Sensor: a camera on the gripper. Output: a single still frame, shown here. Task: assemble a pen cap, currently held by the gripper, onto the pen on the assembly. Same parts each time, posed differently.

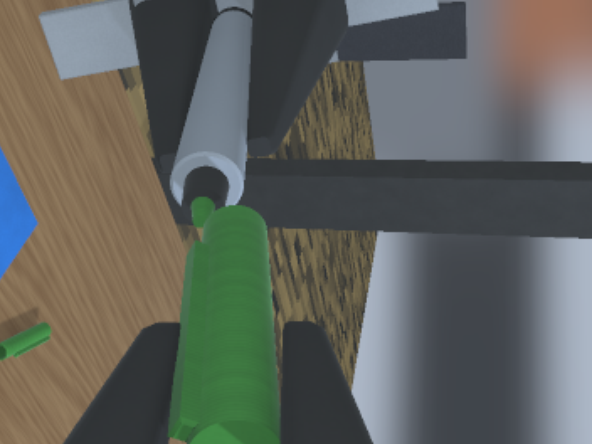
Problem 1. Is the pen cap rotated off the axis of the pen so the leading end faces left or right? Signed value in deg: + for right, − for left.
-3.0
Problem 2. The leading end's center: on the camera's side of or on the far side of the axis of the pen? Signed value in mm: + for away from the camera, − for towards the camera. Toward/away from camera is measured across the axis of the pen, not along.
1

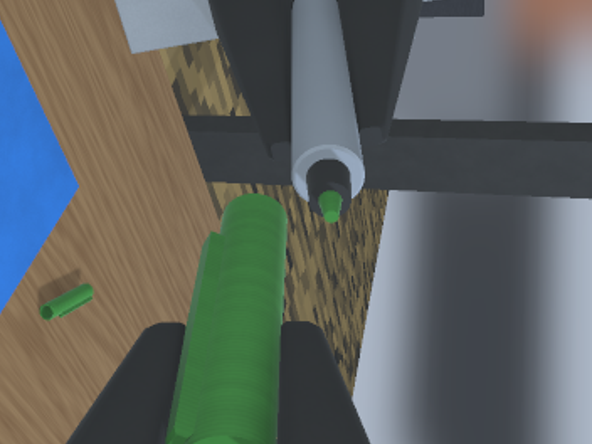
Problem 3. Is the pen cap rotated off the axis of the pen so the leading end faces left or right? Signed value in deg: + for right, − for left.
1.2
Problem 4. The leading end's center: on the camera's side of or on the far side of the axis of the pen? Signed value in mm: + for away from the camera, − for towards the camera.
0
